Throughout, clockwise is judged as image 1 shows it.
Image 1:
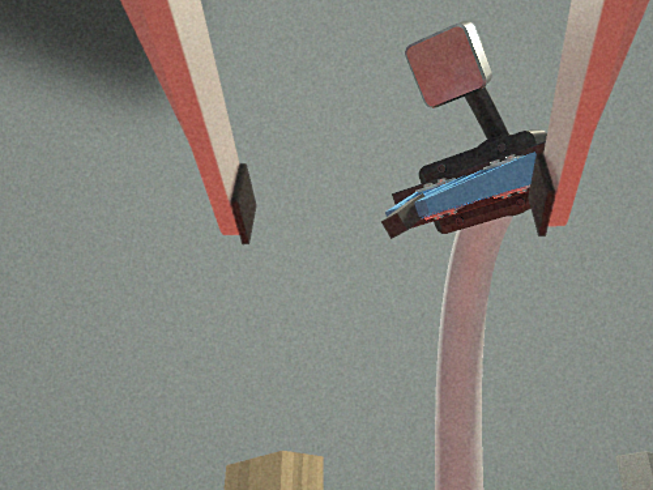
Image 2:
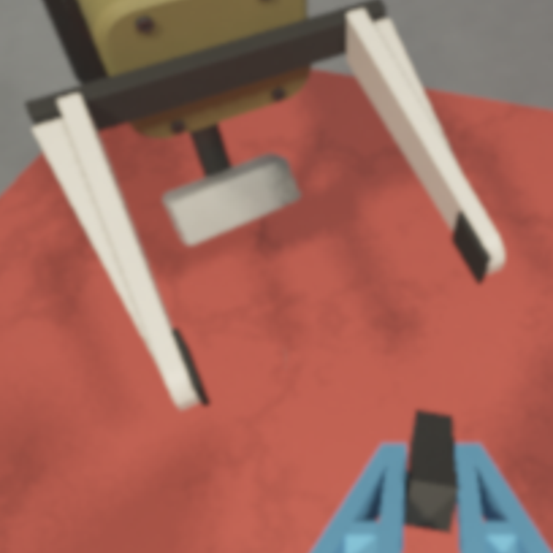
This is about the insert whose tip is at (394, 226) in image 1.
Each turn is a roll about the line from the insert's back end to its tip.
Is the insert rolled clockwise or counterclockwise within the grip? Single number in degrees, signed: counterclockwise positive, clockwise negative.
10
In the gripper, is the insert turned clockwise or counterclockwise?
Counterclockwise
